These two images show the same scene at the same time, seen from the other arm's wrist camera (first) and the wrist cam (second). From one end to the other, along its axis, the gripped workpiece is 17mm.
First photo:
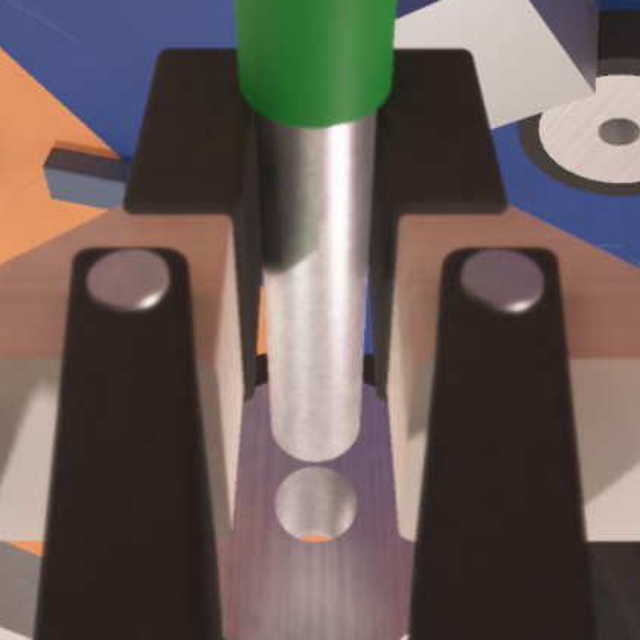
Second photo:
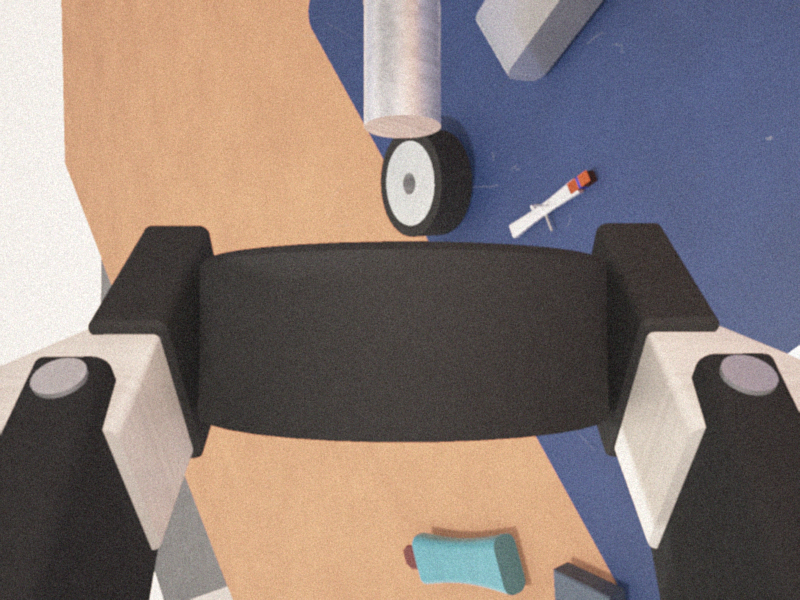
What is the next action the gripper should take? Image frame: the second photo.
It's lined up and straight, so guide it straight on.
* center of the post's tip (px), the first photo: x=315, y=422
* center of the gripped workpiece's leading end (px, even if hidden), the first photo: x=315, y=503
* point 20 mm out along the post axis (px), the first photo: x=315, y=514
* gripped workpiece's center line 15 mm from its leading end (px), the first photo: x=315, y=561
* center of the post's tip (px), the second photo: x=402, y=127
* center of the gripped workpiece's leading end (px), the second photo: x=403, y=265
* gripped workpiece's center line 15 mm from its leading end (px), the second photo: x=403, y=388
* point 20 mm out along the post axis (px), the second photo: x=403, y=289
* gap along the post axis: 17.1 mm
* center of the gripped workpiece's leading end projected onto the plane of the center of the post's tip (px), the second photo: x=402, y=126
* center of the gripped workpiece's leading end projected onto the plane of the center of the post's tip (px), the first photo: x=315, y=423
